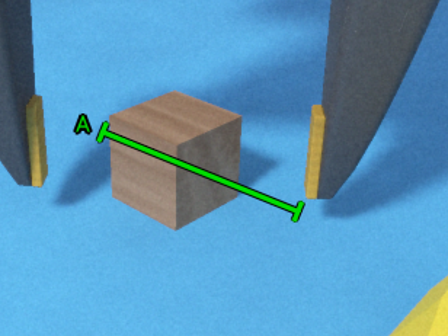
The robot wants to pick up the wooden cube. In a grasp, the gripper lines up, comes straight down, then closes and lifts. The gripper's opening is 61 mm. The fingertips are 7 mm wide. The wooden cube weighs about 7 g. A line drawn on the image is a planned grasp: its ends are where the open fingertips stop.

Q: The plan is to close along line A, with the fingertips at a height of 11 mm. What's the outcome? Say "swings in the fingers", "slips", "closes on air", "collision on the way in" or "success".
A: success
